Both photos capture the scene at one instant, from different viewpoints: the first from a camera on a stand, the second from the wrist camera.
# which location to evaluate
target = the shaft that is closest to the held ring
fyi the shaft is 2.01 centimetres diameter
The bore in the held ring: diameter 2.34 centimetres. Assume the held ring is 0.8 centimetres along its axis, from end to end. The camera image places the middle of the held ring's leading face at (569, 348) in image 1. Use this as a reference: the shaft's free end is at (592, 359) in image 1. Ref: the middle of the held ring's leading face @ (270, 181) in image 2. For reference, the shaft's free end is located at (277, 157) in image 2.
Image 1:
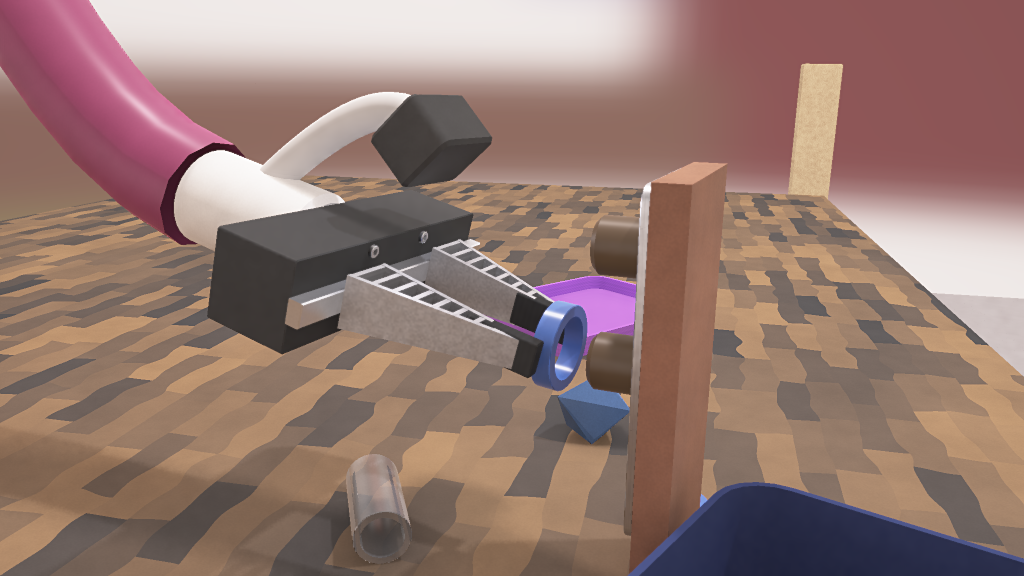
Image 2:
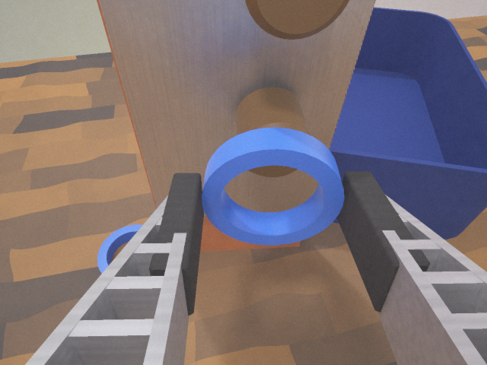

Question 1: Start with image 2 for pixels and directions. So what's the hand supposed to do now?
Tilt the held ring's tail end 5° right and 6° away from the camera, pivoting on its leading end. Shift the held ring 3 mm right and 2 mm away from the camera. Then slide it straight on.
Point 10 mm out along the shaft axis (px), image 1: (565, 355)
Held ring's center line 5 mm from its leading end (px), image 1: (556, 345)
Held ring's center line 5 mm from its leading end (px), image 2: (271, 196)
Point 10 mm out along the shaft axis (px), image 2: (283, 185)
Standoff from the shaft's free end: 10 mm
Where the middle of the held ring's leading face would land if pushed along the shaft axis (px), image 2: (265, 153)
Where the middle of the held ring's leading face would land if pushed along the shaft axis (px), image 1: (595, 352)
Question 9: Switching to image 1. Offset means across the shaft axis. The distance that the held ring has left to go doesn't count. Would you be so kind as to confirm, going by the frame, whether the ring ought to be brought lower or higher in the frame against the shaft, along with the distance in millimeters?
Lower, 3 mm
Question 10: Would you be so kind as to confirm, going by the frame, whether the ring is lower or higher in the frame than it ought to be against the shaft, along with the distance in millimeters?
Higher, 3 mm
